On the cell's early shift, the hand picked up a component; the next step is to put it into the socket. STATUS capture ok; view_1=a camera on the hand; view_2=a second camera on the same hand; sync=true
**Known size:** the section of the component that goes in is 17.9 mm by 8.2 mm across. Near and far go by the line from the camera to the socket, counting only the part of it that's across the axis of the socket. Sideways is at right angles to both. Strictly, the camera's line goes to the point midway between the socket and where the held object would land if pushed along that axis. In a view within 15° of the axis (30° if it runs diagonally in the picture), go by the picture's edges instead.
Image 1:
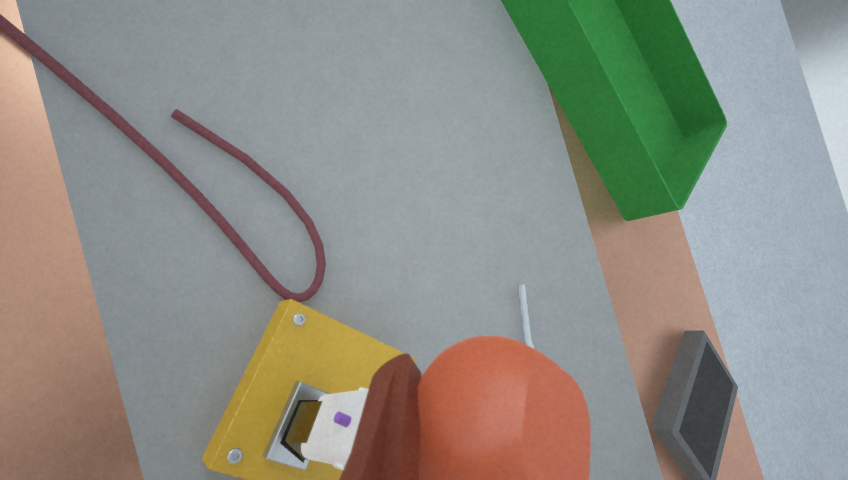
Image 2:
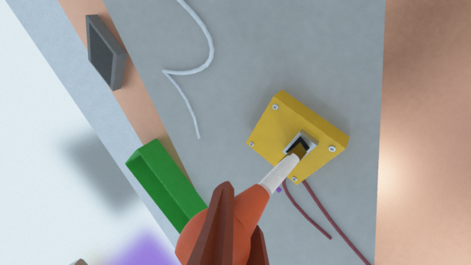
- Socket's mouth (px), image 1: (303, 425)
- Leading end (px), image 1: (302, 425)
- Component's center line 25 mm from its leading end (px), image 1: (344, 426)
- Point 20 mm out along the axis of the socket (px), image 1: (325, 437)
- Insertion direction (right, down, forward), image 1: [-0.56, 0.18, 0.81]
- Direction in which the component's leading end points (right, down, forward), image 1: [-0.68, 0.28, 0.68]
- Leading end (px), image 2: (298, 151)
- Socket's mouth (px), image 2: (298, 148)
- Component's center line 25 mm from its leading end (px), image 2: (277, 174)
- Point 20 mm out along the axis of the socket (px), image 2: (287, 165)
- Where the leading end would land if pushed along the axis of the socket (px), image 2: (299, 149)
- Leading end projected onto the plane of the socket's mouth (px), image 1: (300, 424)
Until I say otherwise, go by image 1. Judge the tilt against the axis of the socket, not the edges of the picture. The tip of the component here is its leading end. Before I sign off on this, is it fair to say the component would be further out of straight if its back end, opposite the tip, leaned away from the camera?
Yes
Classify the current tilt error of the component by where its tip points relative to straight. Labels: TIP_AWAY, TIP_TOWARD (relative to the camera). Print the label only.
TIP_TOWARD
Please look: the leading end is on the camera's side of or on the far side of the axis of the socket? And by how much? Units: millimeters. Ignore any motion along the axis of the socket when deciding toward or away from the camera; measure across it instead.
1.0 mm to the camera's side
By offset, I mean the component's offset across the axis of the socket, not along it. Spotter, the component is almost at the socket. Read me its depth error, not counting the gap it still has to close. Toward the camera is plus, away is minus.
+1.0 mm
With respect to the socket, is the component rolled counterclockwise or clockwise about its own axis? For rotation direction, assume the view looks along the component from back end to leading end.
Clockwise
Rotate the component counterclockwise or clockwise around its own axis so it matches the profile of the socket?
Counterclockwise
